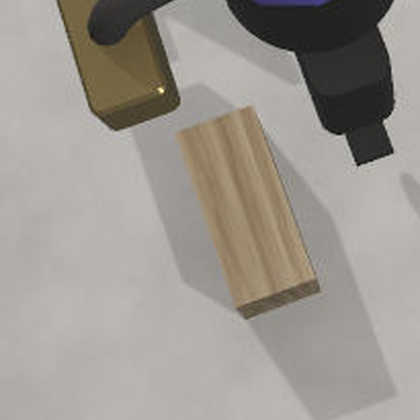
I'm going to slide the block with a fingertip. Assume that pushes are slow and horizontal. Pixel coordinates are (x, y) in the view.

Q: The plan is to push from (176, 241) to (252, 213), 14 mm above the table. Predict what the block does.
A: It slides along with almost no turn.
